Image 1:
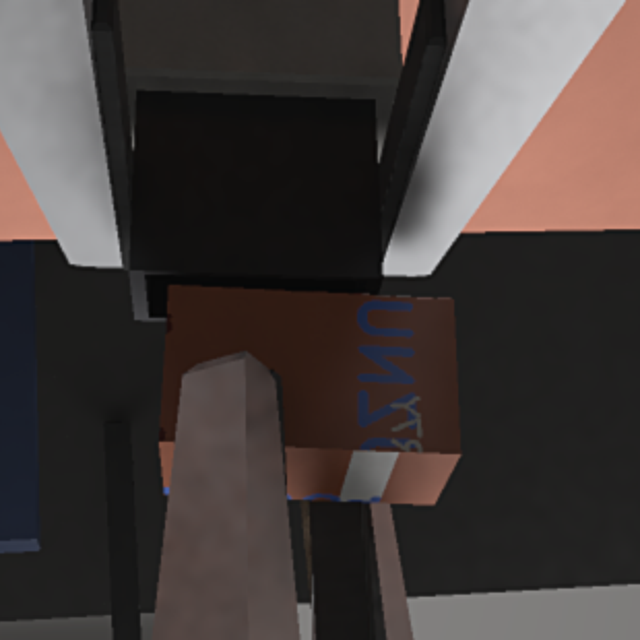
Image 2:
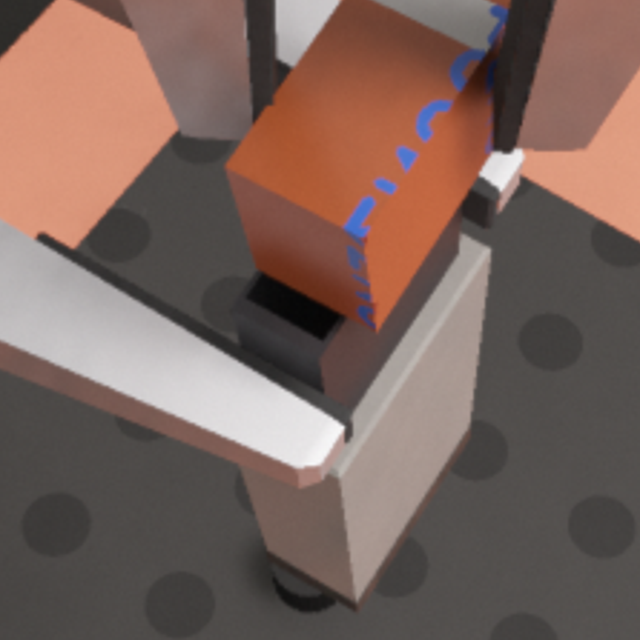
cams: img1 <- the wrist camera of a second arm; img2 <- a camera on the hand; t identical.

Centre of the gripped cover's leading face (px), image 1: (306, 324)
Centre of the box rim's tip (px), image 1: (254, 299)
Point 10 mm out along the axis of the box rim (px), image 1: (255, 380)
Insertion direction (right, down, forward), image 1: [-0.01, -0.95, 0.31]
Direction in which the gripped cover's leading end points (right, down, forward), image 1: [0.02, -0.94, 0.34]
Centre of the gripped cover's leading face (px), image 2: (399, 175)
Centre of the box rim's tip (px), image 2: (351, 223)
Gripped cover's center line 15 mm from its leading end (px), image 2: (391, 85)
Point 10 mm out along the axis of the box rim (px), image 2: (347, 168)
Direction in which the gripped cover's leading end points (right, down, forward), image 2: [0.05, 0.27, 0.96]
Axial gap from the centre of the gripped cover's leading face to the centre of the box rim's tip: 1.8 mm
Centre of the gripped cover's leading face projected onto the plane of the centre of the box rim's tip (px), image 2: (399, 185)
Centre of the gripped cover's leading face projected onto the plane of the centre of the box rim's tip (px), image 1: (306, 310)

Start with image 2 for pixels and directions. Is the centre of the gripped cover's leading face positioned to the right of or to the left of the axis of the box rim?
Right

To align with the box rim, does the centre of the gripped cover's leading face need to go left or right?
Left

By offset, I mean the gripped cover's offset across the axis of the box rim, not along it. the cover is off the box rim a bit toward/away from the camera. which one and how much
away, 4.0 mm

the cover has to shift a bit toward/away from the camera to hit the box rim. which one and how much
toward, 4.0 mm

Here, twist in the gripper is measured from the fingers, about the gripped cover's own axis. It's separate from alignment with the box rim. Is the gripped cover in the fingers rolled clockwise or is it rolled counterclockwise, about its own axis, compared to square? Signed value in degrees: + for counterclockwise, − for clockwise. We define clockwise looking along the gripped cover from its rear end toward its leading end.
-30.6

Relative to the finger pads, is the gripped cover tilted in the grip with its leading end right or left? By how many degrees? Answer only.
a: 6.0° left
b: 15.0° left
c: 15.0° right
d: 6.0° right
d

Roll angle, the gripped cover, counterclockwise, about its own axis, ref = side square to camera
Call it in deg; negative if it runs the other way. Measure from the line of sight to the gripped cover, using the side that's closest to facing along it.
-35.3

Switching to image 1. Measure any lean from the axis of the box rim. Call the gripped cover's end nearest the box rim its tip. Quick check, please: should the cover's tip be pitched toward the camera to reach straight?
Yes
